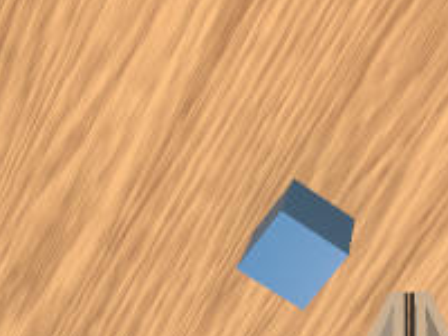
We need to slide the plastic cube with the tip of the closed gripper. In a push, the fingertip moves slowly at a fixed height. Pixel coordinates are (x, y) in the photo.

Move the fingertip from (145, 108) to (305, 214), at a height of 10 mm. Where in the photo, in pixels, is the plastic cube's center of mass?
(298, 242)

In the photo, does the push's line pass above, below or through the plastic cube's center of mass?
Above it

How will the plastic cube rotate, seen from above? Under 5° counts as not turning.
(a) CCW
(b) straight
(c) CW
c
